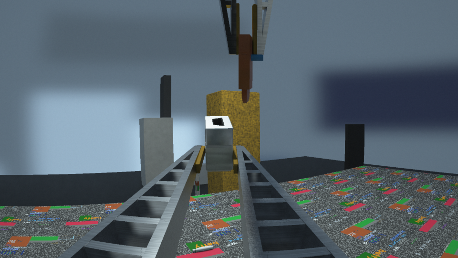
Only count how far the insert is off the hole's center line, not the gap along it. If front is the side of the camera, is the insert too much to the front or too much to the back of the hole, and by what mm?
Too much to the back, 10.2 mm.
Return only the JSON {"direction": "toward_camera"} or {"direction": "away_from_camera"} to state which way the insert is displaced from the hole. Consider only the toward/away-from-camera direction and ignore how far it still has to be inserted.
{"direction": "away_from_camera"}
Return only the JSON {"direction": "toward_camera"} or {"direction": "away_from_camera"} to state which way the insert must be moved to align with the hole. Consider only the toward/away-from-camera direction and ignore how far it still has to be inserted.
{"direction": "toward_camera"}
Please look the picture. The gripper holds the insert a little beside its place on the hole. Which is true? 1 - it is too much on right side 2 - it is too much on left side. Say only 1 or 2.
1
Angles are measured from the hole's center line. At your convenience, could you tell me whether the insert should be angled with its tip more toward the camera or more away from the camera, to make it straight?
Away
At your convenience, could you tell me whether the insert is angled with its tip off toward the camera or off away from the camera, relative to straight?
Toward
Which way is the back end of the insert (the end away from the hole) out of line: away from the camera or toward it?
Away from the camera
